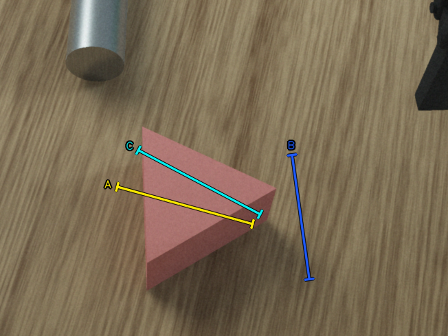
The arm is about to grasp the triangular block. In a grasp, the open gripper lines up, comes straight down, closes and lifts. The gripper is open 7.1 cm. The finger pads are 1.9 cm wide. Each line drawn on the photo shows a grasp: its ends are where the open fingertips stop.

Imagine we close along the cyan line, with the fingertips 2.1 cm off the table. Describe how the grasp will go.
A finger hits the triangular block on the way in.
